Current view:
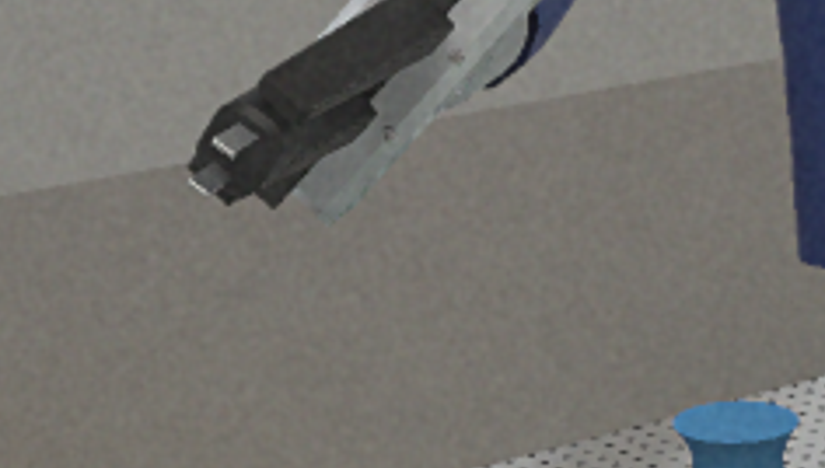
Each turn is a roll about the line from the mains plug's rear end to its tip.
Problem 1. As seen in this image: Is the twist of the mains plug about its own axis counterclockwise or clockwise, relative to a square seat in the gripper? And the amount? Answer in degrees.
counterclockwise, 8 degrees
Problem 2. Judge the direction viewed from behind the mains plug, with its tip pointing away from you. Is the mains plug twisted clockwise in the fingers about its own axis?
yes
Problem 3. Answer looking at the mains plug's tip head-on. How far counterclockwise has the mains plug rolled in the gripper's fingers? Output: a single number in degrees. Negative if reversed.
8
